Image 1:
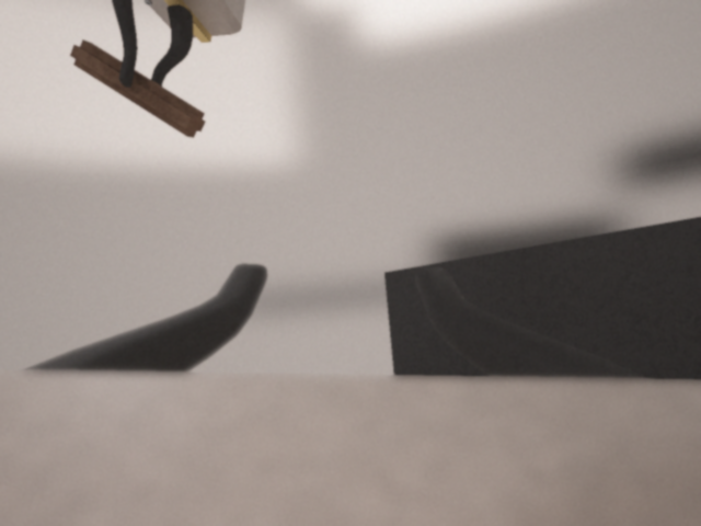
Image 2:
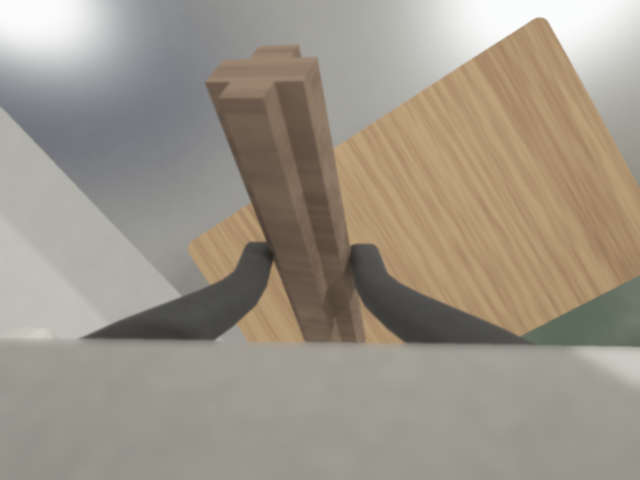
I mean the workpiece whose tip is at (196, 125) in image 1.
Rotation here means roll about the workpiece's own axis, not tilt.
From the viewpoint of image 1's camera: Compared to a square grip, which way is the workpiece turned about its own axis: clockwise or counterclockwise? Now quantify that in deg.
counterclockwise, 16°
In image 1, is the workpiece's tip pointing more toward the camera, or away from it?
toward
